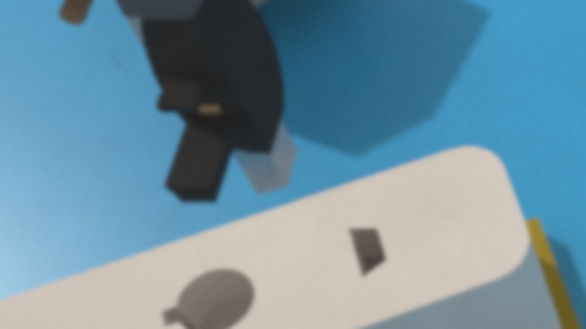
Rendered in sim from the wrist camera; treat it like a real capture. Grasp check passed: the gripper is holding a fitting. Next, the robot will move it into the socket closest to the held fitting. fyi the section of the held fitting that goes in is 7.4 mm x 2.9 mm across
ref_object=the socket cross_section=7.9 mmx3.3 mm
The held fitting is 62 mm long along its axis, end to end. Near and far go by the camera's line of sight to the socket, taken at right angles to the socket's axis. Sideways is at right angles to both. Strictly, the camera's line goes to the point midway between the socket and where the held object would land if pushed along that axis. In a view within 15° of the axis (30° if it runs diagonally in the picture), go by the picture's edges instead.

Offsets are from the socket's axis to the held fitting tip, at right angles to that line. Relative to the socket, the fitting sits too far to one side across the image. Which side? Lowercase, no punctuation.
left

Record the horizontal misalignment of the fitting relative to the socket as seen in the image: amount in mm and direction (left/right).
4 mm left

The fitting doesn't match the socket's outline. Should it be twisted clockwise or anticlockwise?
anticlockwise
